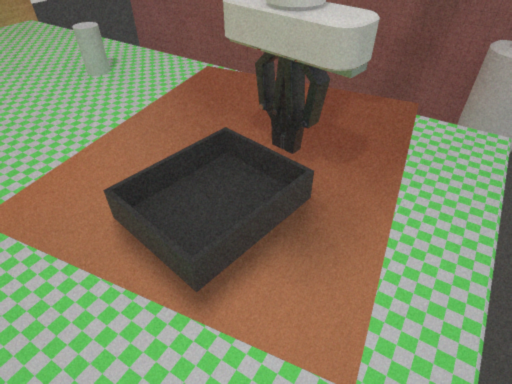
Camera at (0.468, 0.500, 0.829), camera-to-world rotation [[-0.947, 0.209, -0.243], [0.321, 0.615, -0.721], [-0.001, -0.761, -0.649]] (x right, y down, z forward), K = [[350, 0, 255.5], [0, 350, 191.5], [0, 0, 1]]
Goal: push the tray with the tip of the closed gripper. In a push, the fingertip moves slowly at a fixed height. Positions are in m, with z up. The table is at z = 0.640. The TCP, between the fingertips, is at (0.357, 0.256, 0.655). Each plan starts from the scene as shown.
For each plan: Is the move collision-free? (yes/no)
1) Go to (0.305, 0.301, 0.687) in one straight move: yes
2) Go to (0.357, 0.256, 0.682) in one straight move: yes
